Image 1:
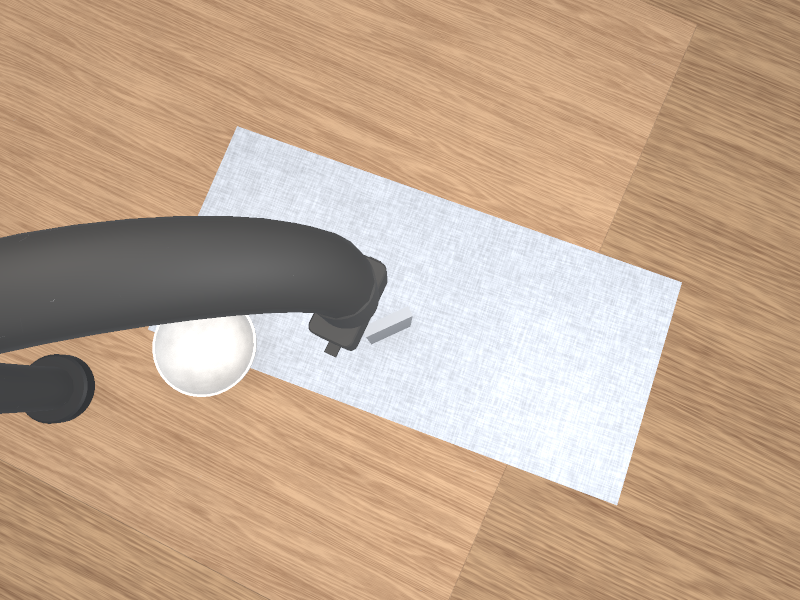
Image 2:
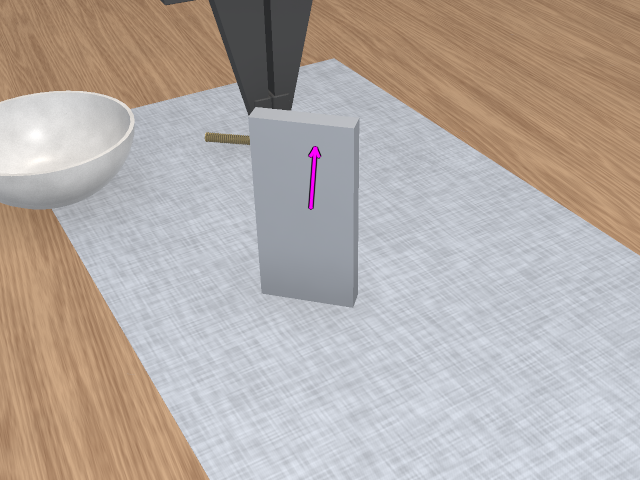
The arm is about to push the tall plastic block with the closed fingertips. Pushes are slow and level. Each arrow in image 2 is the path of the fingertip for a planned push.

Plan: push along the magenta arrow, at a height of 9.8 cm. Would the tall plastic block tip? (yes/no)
yes
